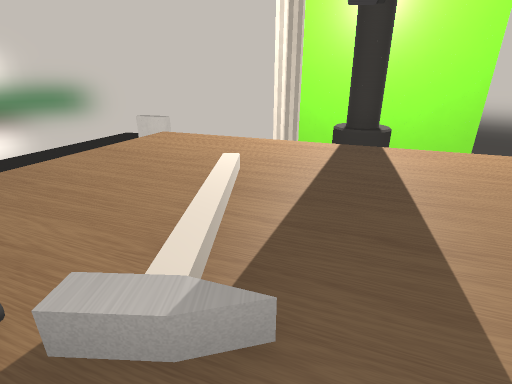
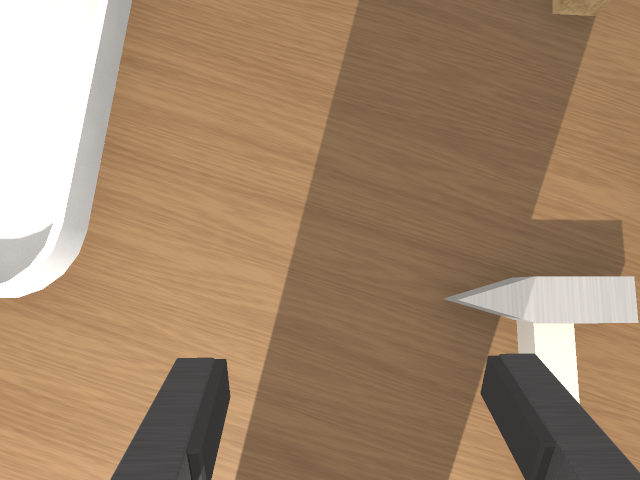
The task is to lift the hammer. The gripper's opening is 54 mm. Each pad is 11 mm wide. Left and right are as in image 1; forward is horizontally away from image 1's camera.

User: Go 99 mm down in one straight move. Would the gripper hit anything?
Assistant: No.
